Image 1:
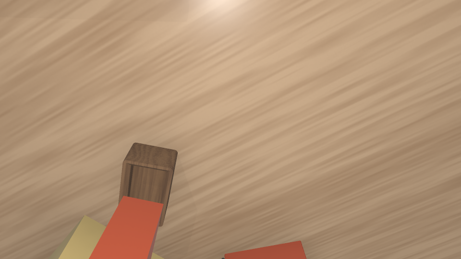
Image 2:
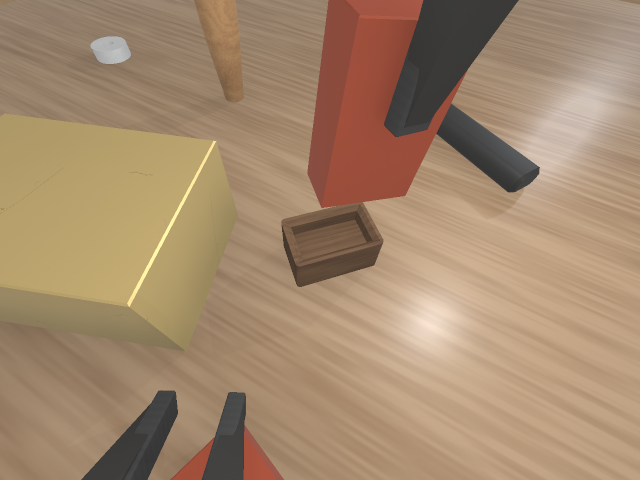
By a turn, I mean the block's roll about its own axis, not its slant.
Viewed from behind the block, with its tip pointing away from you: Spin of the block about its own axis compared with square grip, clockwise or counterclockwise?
Clockwise

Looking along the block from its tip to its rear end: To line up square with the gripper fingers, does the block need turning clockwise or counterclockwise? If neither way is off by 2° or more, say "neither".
Clockwise

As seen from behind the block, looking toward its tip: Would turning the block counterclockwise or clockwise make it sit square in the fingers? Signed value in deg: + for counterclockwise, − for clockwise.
10.9
